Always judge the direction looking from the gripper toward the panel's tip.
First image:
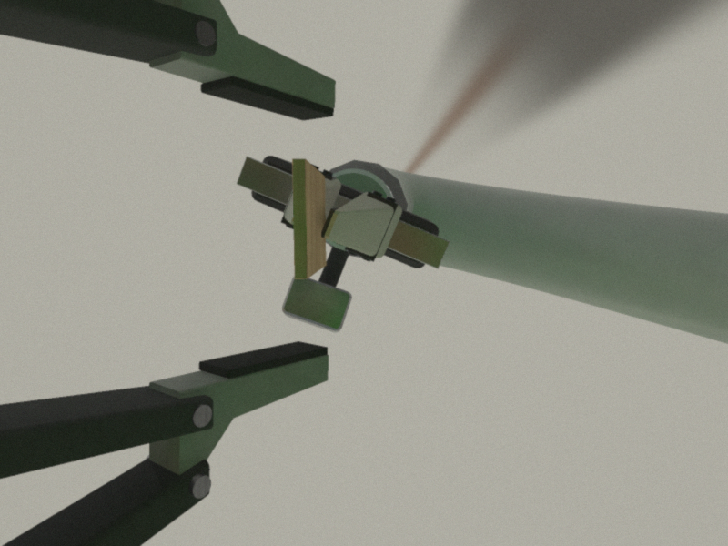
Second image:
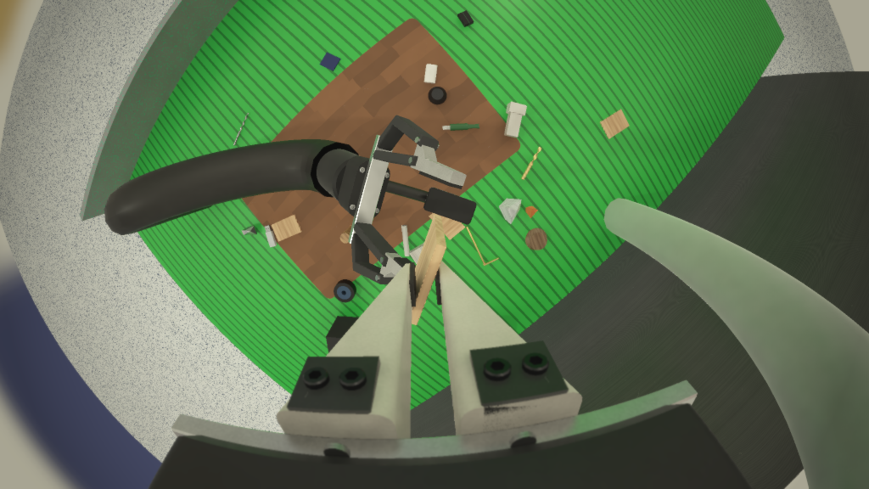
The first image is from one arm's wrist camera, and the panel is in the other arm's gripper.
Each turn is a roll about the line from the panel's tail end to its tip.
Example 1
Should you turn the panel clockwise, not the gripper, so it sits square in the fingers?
no
